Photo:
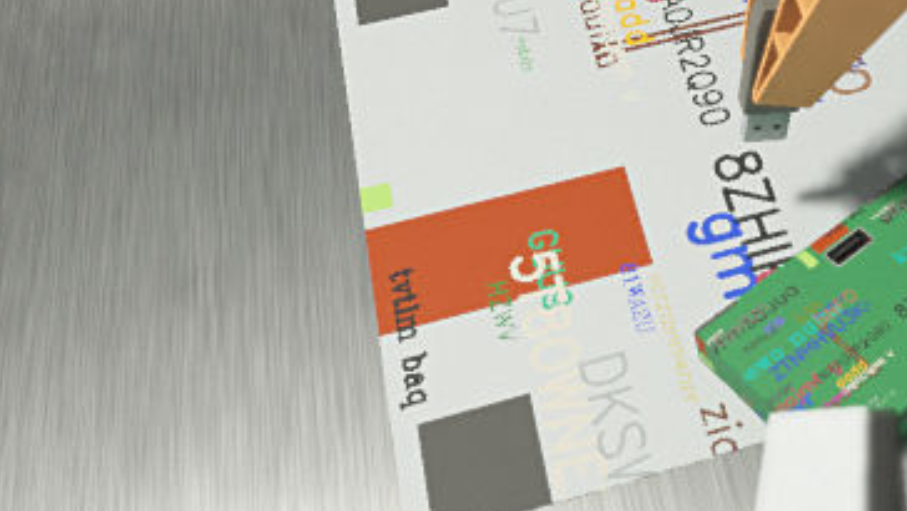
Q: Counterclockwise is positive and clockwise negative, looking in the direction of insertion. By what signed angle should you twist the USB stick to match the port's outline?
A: +28.0°

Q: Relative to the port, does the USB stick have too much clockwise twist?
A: Yes.

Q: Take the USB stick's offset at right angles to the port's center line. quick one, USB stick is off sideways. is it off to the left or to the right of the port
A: to the left

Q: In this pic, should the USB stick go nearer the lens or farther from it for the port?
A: Nearer

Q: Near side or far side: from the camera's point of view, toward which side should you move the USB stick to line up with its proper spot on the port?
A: Near side

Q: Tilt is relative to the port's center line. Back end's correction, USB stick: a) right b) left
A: b

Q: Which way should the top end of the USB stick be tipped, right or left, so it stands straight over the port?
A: It should be tipped left.
